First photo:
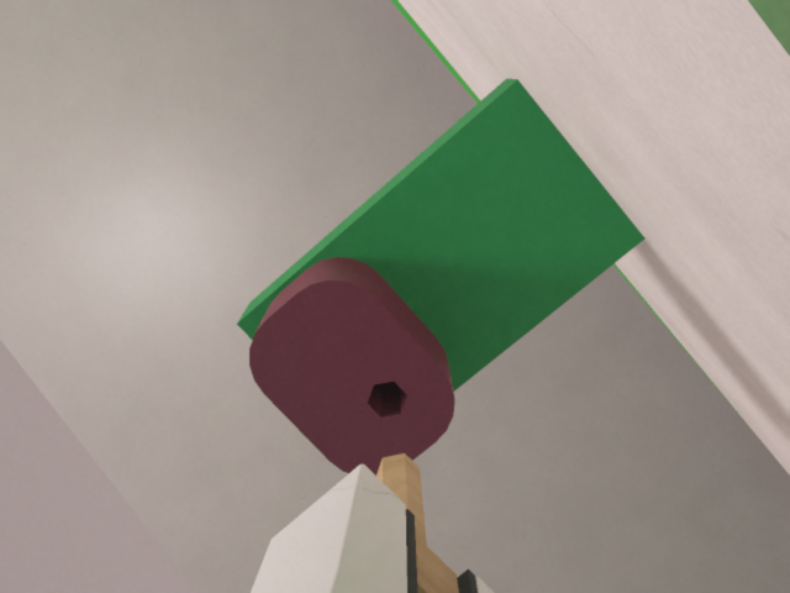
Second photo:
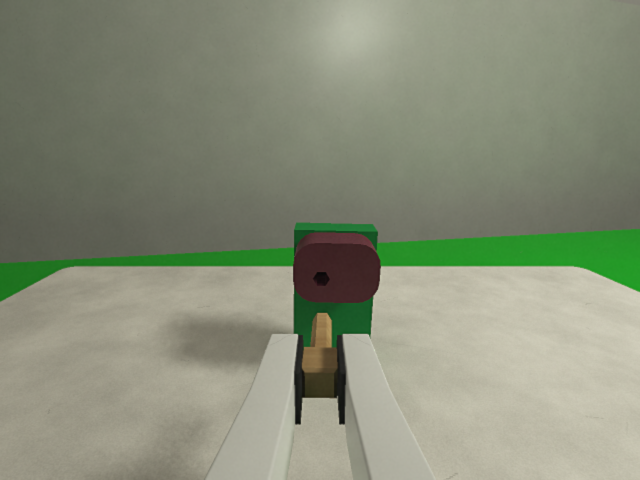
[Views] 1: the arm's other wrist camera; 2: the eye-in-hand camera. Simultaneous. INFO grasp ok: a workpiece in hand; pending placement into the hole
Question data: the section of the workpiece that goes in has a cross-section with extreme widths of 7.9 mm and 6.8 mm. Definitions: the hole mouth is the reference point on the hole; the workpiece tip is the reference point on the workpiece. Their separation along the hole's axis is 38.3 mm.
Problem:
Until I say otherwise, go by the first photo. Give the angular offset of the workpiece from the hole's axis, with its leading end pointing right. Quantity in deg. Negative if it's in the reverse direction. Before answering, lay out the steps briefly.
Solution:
Leading end at x=397, y=471
10 mm back along its center line: x=398, y=501
If it were straight, that would be at x=397, y=499
The difference has a component of 1.0 px right
At about 6.07 px/mm, that's 1.0 / 6.07 = 0.2 mm
Its back end leans asin(0.2 / 10) = 1° that way, so its leading end points left
Answer: -1

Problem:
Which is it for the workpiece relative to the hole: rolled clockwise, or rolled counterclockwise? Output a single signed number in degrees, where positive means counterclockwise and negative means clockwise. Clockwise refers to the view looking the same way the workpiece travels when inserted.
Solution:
1

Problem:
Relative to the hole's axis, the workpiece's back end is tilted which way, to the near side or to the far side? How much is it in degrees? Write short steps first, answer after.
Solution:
If it were straight, the workpiece would be seen about 27° from end-on
It's seen about 29° from end-on
Its back end leans 29 - 27 = 2° to the far side, so its leading end points to the near side
Answer: 2° to the far side

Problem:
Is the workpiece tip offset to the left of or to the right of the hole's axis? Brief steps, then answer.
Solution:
Leading end at x=397, y=471, hole at x=387, y=399
Gap along the axis ≈ 38.3 mm
Pushed straight in, it lands at x=397, y=389
Its miss has a component of 9.7 px right
Scale that way ≈ 4.53 px/mm
Offset = 9.7 / 4.53 = 2.1 mm
Answer: right

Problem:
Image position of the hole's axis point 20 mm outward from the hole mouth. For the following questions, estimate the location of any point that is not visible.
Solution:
x=386, y=438

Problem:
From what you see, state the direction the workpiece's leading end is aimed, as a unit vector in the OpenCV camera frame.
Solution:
[-0.02, -0.29, 0.96]

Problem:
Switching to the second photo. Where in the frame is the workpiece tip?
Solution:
x=322, y=319

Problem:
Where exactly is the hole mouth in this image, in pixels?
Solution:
x=321, y=278

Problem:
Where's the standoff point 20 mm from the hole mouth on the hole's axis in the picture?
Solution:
x=321, y=294

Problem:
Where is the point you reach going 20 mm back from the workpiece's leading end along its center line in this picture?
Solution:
x=321, y=345

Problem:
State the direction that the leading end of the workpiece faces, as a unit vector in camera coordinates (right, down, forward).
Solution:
[0.03, -0.26, 0.96]

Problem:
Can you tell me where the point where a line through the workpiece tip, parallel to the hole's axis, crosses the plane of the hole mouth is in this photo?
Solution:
x=321, y=284
